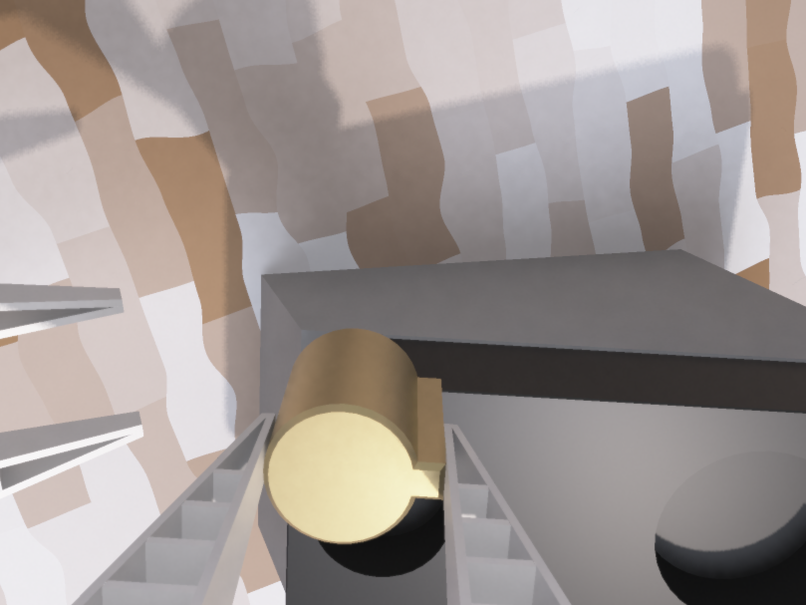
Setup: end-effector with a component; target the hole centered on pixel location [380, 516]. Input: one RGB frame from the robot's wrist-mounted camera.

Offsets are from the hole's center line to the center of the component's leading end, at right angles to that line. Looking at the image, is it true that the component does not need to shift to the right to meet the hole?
No

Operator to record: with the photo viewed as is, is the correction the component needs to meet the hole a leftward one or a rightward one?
Rightward

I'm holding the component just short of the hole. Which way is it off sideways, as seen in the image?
Left.

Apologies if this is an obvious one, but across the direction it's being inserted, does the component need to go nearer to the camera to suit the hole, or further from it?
further
